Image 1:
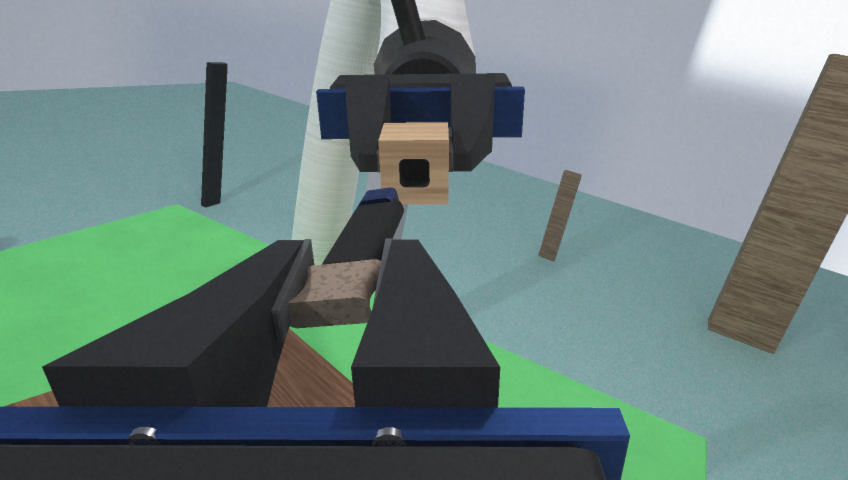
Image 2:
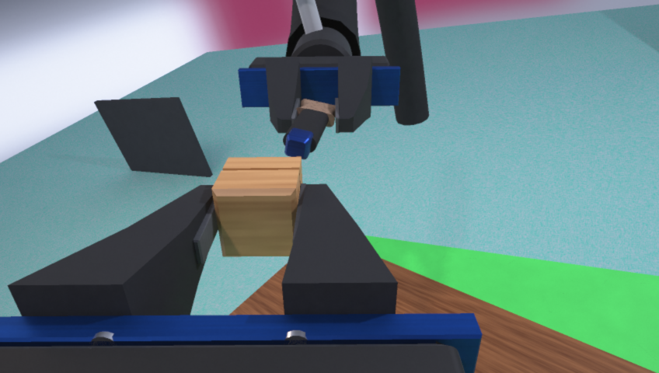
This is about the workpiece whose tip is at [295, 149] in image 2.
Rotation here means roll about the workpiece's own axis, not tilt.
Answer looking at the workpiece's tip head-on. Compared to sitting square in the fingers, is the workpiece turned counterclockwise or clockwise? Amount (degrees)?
clockwise, 11.0 degrees
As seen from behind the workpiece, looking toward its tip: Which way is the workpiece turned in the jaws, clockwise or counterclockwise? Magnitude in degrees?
counterclockwise, 11.0 degrees
